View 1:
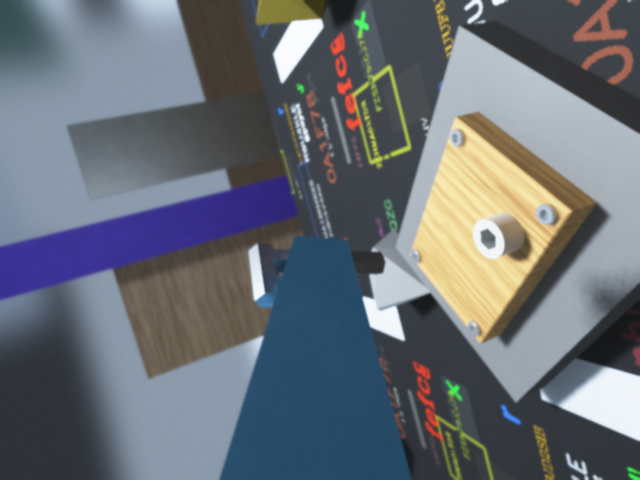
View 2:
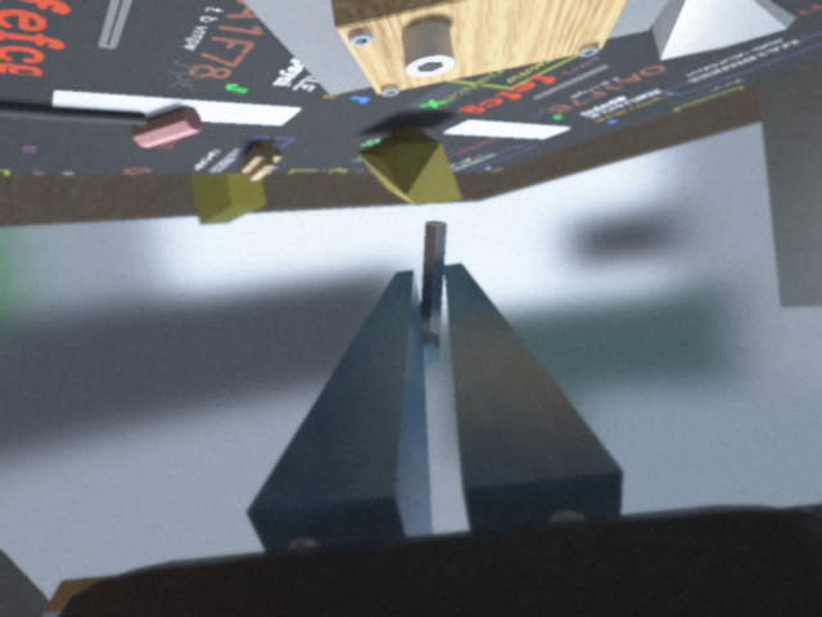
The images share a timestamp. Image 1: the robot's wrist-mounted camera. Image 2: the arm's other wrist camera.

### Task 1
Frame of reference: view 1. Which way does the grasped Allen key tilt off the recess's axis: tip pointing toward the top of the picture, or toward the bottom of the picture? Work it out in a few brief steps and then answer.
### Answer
Tip at [380, 263]
30 mm back along its center line: [287, 261]
If it were straight, that would be at [291, 294]
The difference has a component of 31.9 px toward the top of the picture
At about 3.5 px/mm, that's 31.9 / 3.5 = 9.1 mm
Its rear end leans asin(9.1 / 30) = 18° that way, so its tip points toward the bottom of the picture
=> down
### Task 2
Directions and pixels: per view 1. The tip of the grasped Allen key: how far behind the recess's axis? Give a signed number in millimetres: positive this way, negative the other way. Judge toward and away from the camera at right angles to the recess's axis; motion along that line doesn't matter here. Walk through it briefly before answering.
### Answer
View 1: tip at [380, 263], recess at [487, 239]
View 2: tip at [436, 222], recess at [430, 66]
Let g be the gap along the axis, d the offset away from view 1's camera, and s the offset downward in view 1
s ≈ -4.3 mm
In view 1 it looks 31.4 mm out along the axis: 0.77 g + 0.64 d + 0.01 s = 31.4
In view 2 it looks -4.7 mm across the axis (right is positive): 0.88 d + 0.48 s = -4.7
Solving: g = 43.3 mm, d = -3.0 mm
=> -3.0
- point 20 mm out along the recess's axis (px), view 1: [441, 255]
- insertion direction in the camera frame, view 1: [0.90, -0.28, 0.33]
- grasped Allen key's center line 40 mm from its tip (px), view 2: [429, 347]
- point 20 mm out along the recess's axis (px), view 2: [440, 137]
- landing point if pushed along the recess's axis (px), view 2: [414, 72]
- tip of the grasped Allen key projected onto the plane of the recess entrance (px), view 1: [488, 225]
